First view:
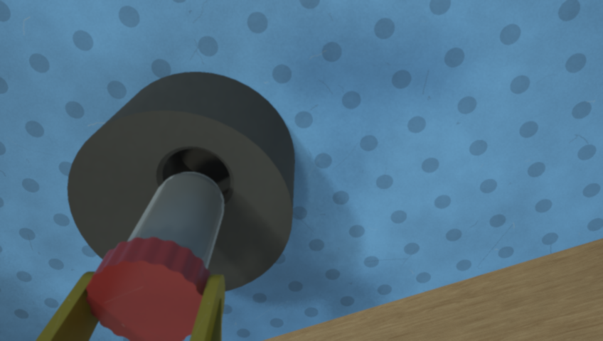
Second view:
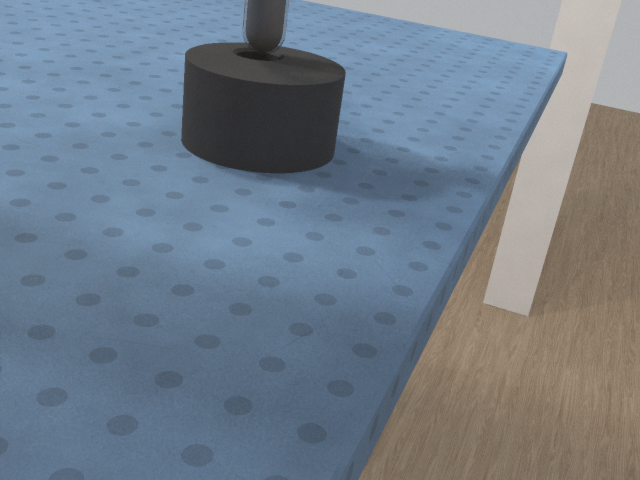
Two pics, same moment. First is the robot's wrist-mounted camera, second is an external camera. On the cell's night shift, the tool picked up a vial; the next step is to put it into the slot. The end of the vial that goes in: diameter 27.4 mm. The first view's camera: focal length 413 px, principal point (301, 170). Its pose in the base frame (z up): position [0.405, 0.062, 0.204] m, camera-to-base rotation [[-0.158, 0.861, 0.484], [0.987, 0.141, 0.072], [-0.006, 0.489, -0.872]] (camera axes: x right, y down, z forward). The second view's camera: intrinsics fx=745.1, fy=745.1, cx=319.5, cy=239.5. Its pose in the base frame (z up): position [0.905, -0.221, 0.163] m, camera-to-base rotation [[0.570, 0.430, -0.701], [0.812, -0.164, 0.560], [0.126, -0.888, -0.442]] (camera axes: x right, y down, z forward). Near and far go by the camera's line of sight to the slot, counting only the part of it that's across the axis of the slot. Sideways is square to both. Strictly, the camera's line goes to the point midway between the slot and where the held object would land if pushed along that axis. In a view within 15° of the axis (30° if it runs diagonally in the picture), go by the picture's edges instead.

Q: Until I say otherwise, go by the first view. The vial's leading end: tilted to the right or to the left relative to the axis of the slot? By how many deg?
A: 0°
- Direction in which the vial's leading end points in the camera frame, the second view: [-0.13, 0.89, 0.44]
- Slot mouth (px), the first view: (195, 181)
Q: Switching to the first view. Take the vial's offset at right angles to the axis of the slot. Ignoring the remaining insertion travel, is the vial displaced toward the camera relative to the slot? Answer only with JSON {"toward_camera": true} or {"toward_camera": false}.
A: {"toward_camera": false}
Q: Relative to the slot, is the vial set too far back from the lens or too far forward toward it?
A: Too far back from the lens, 2.2 mm.
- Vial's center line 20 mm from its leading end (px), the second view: (265, 20)
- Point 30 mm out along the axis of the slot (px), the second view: (262, 5)
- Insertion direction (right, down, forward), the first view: [0.01, -0.49, 0.87]
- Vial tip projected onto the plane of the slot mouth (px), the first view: (197, 186)
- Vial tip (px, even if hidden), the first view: (196, 188)
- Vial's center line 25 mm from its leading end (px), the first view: (181, 223)
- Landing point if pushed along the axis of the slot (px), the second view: (262, 55)
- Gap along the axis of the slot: 1.3 mm
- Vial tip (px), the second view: (262, 53)
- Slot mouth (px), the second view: (258, 54)
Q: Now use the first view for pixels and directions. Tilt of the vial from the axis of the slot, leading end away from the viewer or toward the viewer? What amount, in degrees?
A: 0°
